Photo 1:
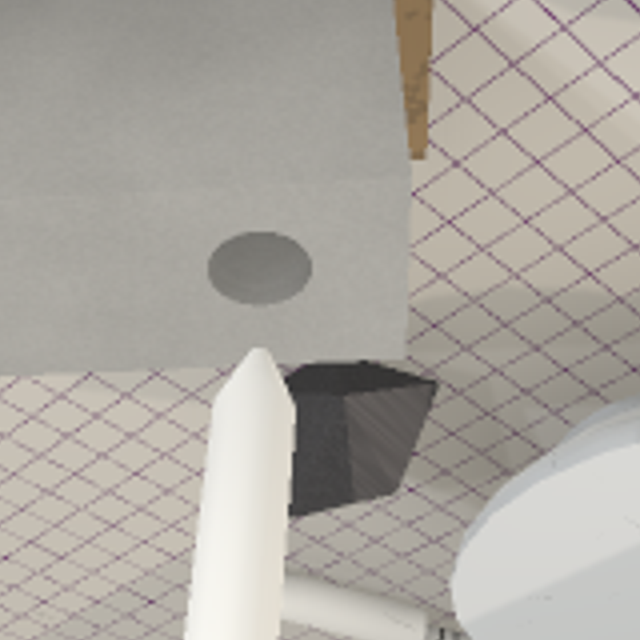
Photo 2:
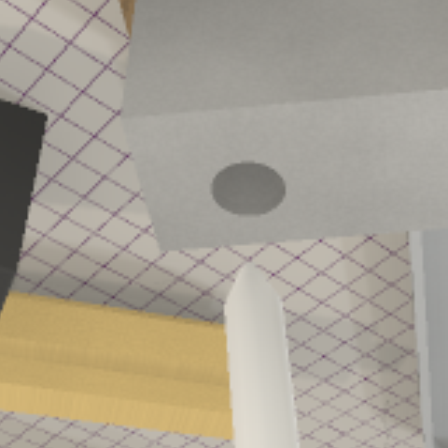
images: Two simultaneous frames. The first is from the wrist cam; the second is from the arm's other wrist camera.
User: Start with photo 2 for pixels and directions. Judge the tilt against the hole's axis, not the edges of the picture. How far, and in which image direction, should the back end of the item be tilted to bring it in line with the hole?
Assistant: 5° to the left
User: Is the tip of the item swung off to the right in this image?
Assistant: No.
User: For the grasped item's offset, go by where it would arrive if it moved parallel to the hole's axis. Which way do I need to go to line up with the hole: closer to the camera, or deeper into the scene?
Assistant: Closer to the camera.
